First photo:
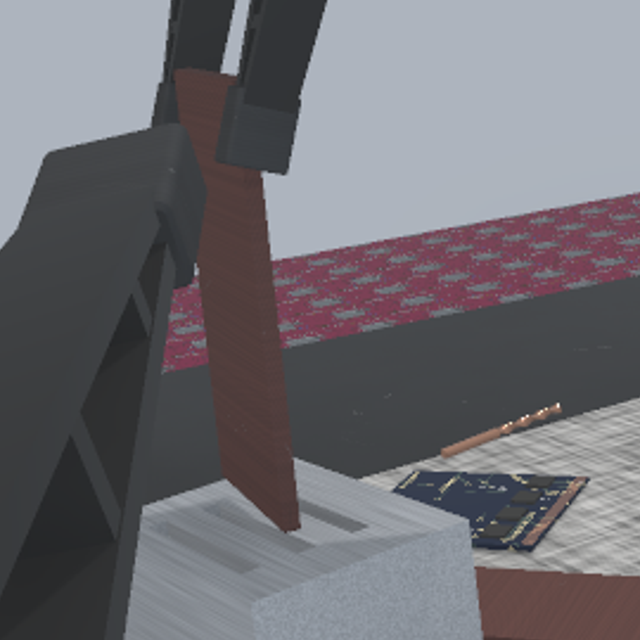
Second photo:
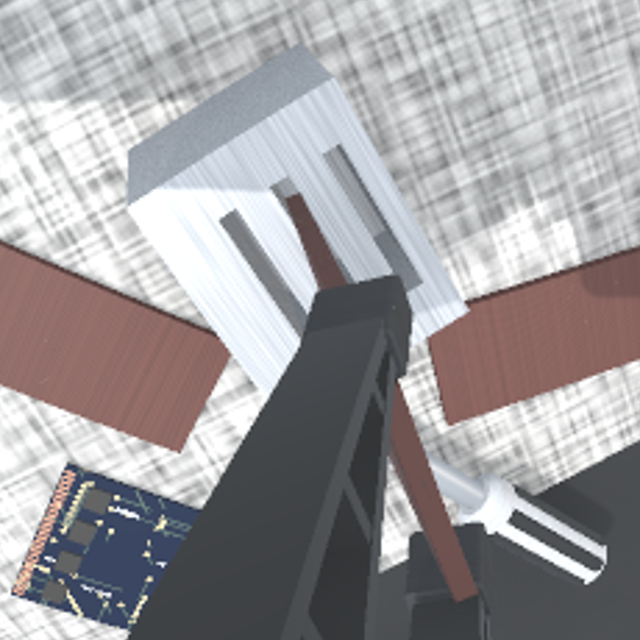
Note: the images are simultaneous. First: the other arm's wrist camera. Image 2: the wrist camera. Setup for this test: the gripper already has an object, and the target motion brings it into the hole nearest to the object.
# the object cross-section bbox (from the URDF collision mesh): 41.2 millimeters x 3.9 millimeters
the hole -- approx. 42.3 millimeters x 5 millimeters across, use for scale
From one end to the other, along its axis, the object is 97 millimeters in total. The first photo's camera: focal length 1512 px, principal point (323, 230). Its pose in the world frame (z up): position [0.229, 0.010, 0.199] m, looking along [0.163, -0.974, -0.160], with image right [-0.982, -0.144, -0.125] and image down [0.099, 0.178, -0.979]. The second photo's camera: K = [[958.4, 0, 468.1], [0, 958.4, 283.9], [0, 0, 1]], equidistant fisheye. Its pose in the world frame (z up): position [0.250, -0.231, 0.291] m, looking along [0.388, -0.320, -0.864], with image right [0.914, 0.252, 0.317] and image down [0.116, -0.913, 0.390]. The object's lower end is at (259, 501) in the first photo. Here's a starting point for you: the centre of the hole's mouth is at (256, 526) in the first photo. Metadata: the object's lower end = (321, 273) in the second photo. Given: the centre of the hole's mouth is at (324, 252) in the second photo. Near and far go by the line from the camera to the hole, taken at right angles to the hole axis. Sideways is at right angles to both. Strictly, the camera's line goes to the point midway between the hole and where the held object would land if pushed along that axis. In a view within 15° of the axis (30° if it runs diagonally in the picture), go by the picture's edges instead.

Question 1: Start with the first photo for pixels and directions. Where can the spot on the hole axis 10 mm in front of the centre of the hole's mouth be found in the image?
(250, 484)
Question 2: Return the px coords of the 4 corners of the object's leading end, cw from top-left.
(222, 476), (237, 472), (301, 529), (284, 533)
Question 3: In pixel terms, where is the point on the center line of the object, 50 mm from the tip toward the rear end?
(234, 286)
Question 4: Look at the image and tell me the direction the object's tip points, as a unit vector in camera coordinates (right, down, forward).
[0.10, 0.97, 0.20]
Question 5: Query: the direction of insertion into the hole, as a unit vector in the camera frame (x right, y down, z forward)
[0.12, 0.98, 0.16]
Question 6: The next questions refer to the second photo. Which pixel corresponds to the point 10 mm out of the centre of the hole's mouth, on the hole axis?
(332, 268)
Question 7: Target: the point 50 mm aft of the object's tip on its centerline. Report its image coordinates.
(364, 365)
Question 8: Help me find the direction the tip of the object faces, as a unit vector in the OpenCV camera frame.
[-0.30, -0.35, 0.89]
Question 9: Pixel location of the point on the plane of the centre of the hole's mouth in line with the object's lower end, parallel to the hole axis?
(318, 266)
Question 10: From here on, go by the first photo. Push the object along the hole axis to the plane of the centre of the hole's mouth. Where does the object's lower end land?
(262, 520)
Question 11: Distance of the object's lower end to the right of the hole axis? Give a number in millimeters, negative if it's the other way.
2
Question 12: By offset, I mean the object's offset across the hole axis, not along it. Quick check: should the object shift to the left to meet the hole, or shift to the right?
It should shift to the left.
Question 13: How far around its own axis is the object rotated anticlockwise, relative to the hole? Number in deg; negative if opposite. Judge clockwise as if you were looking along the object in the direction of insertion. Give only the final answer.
-11.7
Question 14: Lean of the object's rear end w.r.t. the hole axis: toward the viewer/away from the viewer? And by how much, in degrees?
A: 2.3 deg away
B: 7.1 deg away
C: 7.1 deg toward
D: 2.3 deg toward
D
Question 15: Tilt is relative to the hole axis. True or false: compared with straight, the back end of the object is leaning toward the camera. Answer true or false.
true
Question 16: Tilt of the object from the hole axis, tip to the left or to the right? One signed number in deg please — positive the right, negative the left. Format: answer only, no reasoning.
-1.2
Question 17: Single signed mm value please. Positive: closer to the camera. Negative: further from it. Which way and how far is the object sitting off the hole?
-3
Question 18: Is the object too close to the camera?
No.
